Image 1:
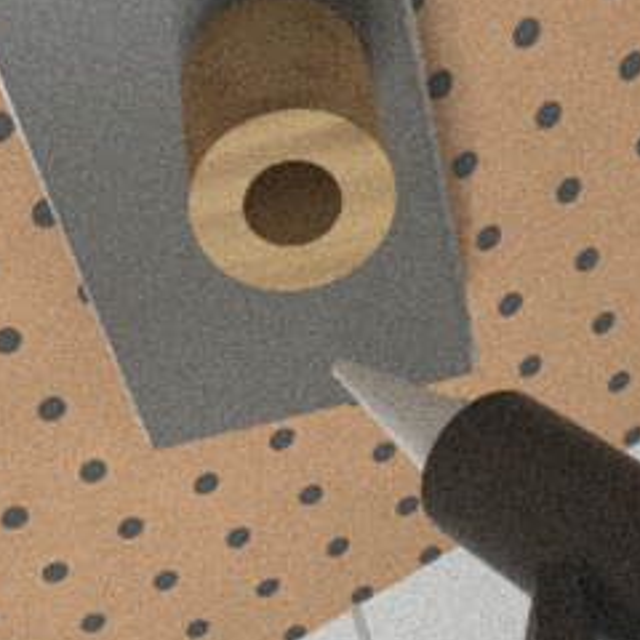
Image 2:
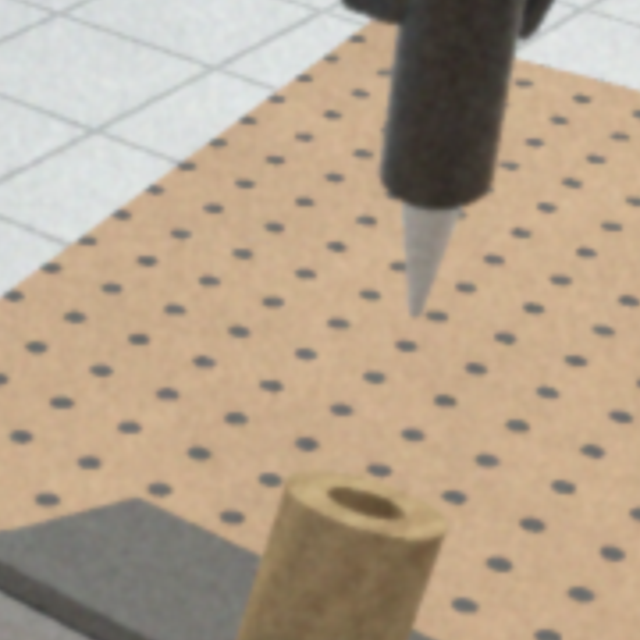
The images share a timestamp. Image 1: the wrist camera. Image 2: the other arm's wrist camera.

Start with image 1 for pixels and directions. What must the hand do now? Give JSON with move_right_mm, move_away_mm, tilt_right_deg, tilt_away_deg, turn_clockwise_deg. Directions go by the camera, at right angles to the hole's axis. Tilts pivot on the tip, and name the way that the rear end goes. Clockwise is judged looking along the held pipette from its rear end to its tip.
{"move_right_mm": -2.2, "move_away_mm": -1.0, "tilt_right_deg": -29, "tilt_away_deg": 8, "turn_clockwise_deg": 0}
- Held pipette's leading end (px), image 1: (338, 366)
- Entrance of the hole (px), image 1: (292, 204)
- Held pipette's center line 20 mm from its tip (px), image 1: (455, 444)
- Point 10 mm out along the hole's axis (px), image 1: (300, 254)
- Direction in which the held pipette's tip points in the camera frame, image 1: [-0.52, -0.49, 0.70]
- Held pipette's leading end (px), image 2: (415, 313)
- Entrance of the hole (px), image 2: (366, 503)
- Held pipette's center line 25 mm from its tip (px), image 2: (436, 171)
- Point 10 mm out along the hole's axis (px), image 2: (387, 440)
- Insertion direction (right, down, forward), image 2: [-0.22, 0.89, 0.39]
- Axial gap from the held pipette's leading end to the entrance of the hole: 2.9 cm
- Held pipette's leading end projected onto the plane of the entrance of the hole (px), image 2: (352, 502)
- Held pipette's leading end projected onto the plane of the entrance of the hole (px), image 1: (312, 208)
